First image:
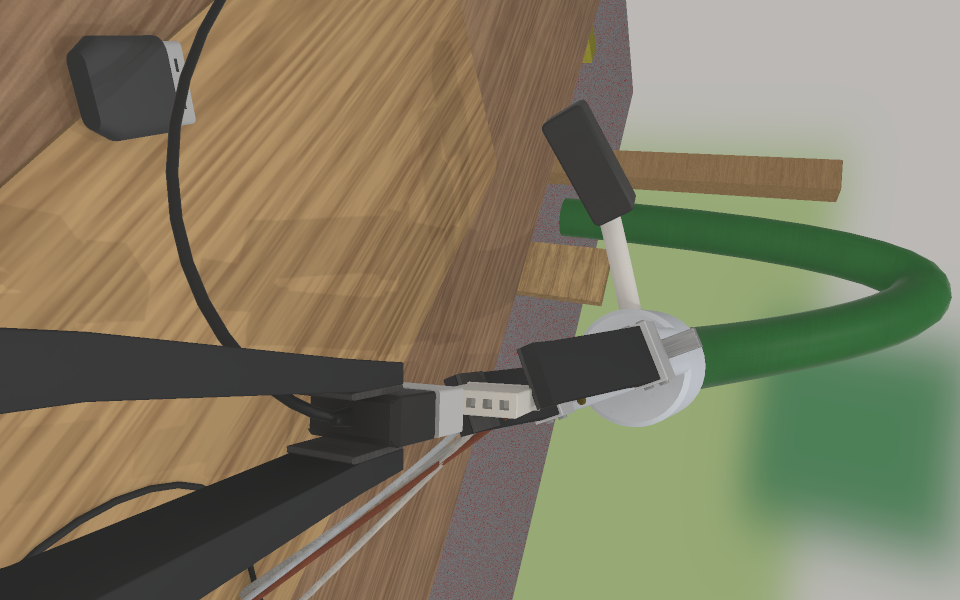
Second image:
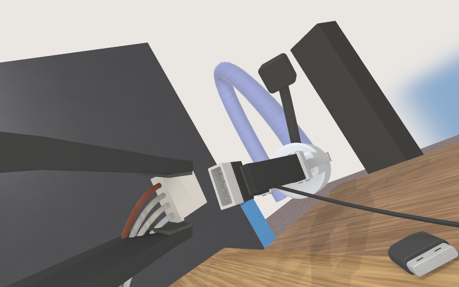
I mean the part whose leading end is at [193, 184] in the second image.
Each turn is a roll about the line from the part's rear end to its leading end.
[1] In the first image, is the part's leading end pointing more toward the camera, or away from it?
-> Toward

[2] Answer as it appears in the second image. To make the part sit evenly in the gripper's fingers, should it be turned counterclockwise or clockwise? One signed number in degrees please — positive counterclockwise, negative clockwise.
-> -23

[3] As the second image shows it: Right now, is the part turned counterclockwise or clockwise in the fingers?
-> Counterclockwise
